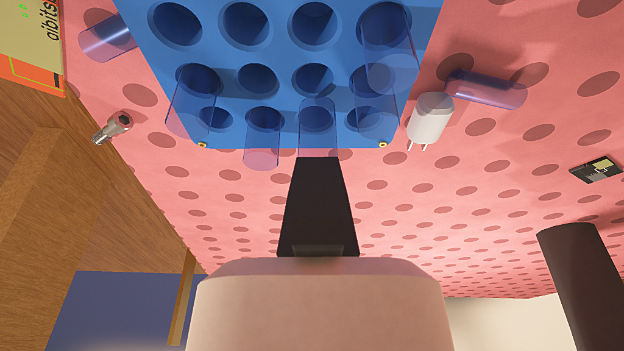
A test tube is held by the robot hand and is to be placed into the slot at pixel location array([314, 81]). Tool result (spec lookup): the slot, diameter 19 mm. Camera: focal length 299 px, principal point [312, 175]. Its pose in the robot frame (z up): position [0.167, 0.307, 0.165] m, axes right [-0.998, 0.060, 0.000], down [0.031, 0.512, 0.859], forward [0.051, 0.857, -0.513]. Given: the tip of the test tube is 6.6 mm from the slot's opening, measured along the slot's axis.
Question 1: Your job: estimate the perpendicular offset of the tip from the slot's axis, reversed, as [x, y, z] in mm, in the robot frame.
[0.7, -10.9, 0.0]
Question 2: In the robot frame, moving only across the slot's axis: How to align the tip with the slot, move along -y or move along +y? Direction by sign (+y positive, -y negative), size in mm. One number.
-10.9
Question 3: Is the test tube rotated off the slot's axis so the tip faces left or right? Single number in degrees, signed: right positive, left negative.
0.0
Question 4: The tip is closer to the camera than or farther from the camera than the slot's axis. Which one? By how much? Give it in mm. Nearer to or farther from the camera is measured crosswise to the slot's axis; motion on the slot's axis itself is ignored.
10.9 mm farther
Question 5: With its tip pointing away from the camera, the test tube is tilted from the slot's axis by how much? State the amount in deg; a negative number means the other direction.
0.0
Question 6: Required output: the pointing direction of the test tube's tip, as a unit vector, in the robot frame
[0.00, 0.00, -1.00]
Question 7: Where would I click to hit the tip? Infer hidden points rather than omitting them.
[317, 107]
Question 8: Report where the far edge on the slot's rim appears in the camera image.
[314, 95]
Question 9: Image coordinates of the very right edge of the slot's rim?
[333, 81]
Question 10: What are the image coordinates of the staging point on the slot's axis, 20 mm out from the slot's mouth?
[314, 112]
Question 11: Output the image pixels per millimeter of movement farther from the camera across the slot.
1.6
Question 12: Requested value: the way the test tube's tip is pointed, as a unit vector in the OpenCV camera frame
[0.00, -0.86, 0.51]
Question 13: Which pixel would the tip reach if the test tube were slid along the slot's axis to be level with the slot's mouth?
[317, 97]
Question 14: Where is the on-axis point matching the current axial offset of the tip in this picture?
[314, 91]
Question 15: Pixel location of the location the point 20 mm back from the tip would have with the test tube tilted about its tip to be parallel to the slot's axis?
[317, 138]
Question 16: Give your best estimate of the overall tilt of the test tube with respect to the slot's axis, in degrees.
0.0
